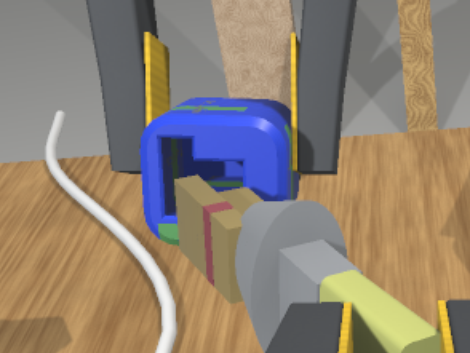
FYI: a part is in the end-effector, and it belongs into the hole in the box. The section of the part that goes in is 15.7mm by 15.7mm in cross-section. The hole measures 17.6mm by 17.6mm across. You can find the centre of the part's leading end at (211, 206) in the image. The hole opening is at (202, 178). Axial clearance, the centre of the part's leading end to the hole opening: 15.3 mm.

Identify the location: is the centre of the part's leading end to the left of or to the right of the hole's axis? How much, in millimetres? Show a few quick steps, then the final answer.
Tip at (211, 206), hole at (202, 178)
Gap along the axis ≈ 15.3 mm
Pushed straight in, it lands at (223, 190)
Its miss has a component of 20.0 px to the right
Scale that way ≈ 4.54 px/mm
Offset = 20.0 / 4.54 = 4.4 mm
Answer: Right, 4.4 mm
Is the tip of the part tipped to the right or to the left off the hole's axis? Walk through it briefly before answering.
Tip at (211, 206)
50 mm back along its center line: (331, 317)
If it were straight, that would be at (157, 277)
The difference has a component of 162.4 px to the right
At about 6.13 px/mm, that's 162.4 / 6.13 = 26.5 mm
Its tail end leans asin(26.5 / 50) = 32° that way, so its tip points to the left
Answer: Left
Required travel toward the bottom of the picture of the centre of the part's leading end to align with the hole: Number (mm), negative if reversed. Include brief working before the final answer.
Tip at (211, 206), hole at (202, 178)
Gap along the axis ≈ 15.3 mm
Pushed straight in, it lands at (223, 190)
Its miss has a component of 12.3 px toward the bottom of the picture
Scale that way ≈ 4.44 px/mm
Offset = 12.3 / 4.44 = 2.8 mm
Answer: -2.8
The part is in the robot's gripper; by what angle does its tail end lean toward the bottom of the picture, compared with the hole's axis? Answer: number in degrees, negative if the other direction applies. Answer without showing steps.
12
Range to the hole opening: 21.8 cm
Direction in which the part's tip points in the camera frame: [-0.57, -0.44, 0.70]
